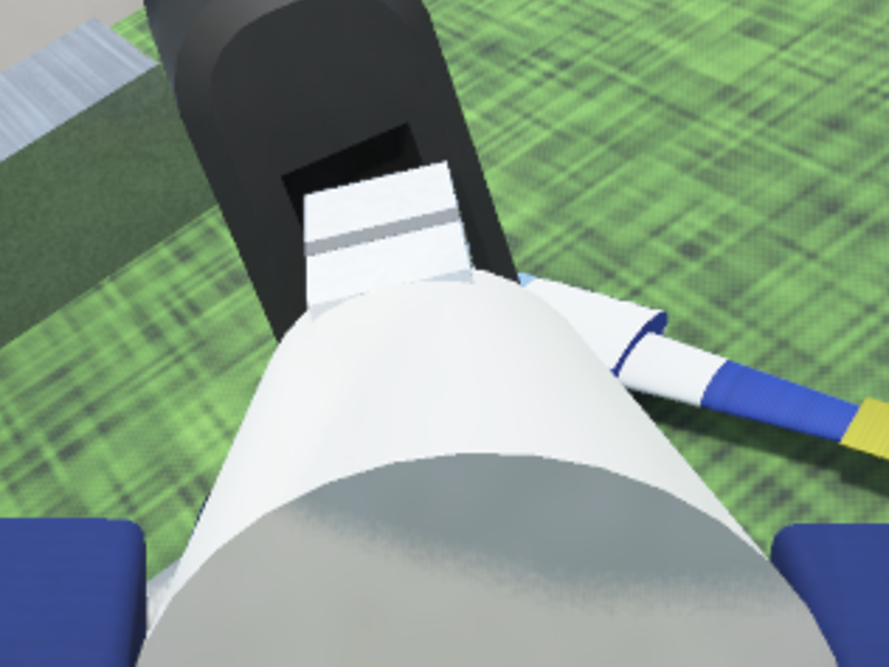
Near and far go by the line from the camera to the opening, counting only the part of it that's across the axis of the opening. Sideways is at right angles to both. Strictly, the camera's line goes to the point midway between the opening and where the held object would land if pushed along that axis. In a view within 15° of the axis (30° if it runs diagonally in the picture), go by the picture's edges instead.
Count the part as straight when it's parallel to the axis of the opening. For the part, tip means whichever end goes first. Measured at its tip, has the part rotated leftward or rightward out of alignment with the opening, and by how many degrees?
Rightward, 11°

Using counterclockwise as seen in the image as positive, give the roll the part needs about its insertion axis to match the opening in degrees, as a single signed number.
4

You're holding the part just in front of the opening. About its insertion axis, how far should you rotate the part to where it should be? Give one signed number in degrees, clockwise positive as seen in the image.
-4°

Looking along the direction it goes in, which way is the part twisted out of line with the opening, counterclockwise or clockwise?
It's twisted 4° clockwise out of line.

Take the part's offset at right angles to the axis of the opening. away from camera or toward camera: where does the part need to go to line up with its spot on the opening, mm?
away from camera, 3 mm
